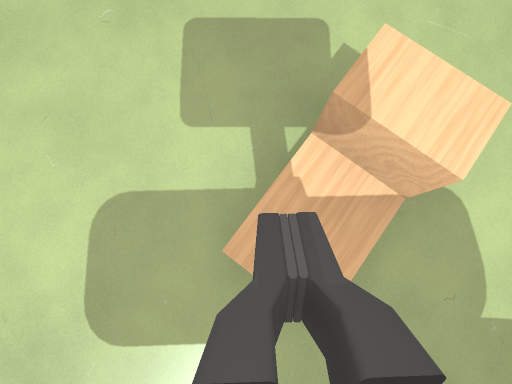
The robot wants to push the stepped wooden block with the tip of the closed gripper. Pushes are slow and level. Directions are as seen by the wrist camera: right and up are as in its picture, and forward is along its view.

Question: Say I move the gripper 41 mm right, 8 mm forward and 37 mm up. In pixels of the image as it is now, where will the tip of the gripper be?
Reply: (411, 117)

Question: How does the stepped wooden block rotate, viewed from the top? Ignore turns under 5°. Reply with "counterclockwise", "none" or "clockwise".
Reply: none
